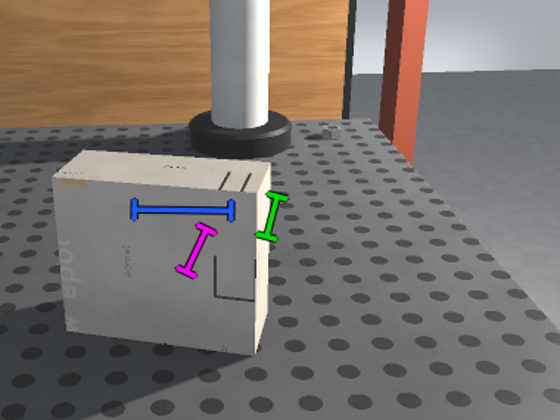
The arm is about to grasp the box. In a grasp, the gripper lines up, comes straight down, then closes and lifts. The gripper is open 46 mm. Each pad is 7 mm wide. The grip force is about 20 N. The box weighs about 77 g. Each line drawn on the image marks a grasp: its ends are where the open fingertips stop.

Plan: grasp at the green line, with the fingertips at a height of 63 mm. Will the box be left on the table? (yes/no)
yes
